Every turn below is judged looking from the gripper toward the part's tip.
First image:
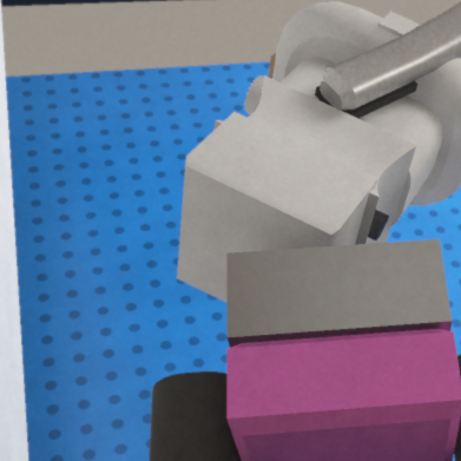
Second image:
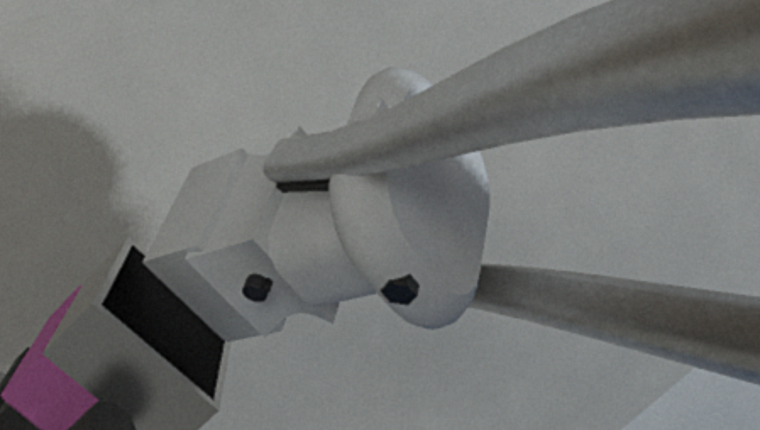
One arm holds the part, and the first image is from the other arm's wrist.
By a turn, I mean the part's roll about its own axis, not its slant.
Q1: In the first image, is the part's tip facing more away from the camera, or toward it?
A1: toward

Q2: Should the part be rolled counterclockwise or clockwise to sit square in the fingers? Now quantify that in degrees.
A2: 3 degrees counterclockwise
